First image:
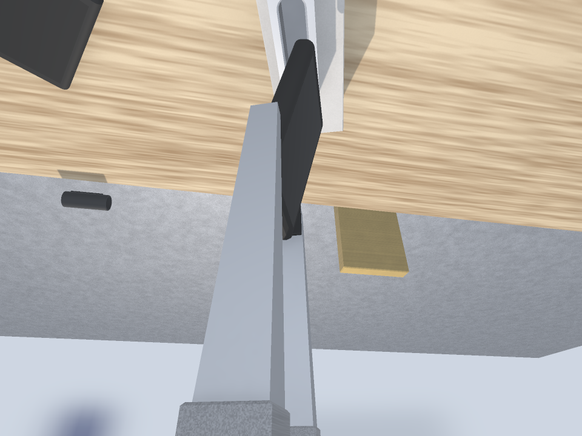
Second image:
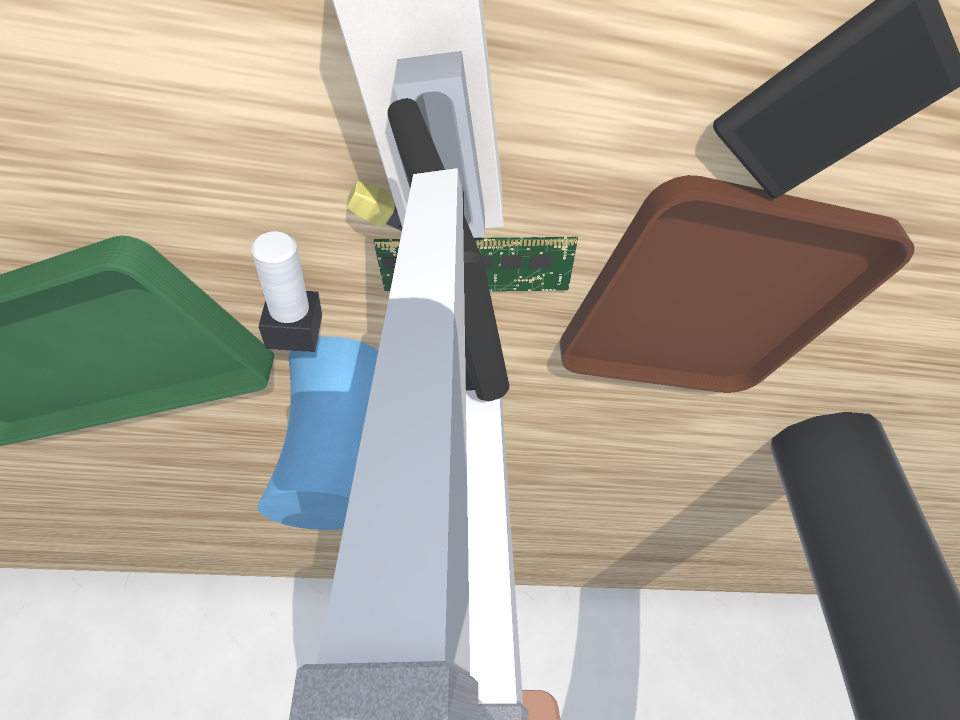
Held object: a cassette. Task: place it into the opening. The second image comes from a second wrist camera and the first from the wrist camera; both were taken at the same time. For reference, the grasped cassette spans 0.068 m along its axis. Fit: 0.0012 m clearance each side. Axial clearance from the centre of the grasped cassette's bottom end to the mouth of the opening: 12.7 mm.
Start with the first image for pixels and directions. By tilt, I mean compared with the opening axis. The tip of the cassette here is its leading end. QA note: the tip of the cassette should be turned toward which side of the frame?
Left
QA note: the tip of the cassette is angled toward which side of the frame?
Right
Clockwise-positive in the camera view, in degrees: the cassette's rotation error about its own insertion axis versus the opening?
-2°
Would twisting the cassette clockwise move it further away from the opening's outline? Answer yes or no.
No
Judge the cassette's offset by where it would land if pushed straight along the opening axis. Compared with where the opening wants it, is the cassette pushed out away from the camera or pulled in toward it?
Pushed out
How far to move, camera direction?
8 mm toward the camera.
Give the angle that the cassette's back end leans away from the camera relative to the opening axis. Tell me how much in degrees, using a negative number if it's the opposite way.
5
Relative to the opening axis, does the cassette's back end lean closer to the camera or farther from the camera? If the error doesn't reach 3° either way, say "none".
farther
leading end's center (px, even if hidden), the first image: (310, 87)
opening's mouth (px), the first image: (296, 57)
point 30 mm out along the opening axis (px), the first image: (297, 97)
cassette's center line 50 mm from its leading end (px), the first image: (283, 172)
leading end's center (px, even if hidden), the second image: (421, 177)
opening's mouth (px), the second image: (445, 170)
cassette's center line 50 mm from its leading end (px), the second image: (461, 287)
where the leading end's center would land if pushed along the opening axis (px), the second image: (423, 151)
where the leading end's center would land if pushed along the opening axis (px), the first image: (309, 71)
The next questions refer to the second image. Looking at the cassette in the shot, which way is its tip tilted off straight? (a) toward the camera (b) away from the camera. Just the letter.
b
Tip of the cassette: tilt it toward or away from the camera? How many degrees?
Toward, 8°
